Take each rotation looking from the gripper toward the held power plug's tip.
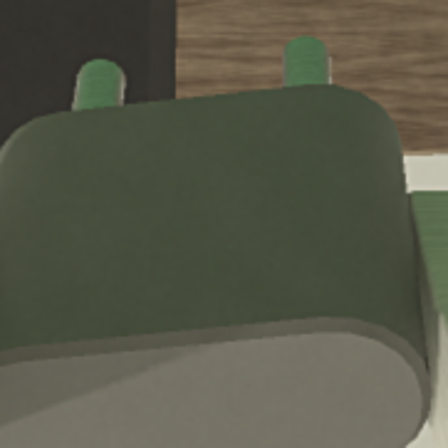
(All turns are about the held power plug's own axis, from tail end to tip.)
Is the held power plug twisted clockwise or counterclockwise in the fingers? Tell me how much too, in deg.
counterclockwise, 7.3 degrees
